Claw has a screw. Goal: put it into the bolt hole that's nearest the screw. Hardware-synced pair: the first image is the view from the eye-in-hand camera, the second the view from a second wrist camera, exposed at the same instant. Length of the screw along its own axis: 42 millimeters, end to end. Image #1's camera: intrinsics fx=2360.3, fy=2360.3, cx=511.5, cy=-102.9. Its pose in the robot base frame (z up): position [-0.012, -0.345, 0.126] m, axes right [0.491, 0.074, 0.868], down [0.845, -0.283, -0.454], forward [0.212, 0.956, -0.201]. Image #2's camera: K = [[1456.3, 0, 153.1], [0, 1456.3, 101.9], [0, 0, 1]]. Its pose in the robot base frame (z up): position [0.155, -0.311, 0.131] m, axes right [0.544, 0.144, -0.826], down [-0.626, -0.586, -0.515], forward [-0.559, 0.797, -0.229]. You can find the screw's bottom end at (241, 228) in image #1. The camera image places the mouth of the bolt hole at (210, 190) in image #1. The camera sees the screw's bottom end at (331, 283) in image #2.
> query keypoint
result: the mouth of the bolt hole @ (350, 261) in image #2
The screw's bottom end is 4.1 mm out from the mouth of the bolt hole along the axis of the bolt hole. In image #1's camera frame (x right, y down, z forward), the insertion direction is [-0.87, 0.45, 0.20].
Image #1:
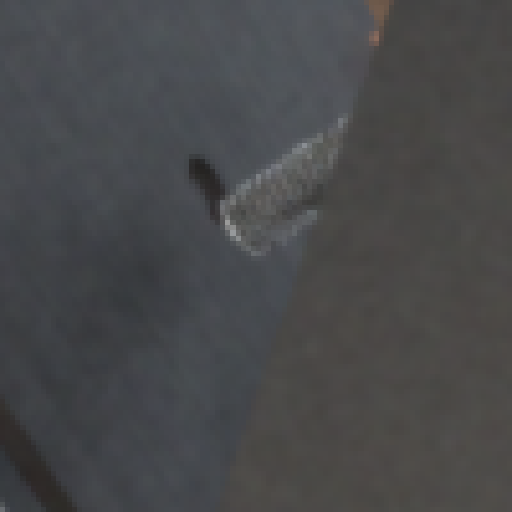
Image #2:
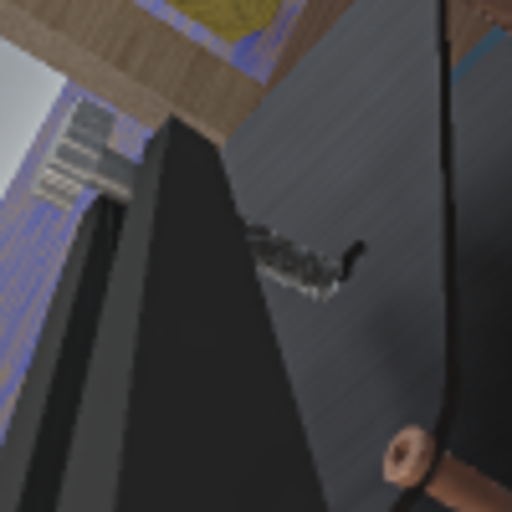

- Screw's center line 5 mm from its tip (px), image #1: (287, 196)
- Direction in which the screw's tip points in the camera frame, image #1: [-0.80, 0.57, 0.20]
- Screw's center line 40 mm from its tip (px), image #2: (69, 153)
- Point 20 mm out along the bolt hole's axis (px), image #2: (236, 190)
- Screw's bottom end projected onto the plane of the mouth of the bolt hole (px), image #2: (356, 298)
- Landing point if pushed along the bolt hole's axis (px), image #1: (199, 249)
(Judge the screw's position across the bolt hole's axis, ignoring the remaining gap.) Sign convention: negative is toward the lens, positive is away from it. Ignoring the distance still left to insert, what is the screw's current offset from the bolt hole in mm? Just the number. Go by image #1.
-8.1
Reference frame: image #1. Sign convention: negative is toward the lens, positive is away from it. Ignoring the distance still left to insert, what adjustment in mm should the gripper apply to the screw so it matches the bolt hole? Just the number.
8.1
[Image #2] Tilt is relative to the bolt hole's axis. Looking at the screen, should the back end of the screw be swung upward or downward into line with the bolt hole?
upward
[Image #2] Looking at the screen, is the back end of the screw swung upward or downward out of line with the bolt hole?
downward
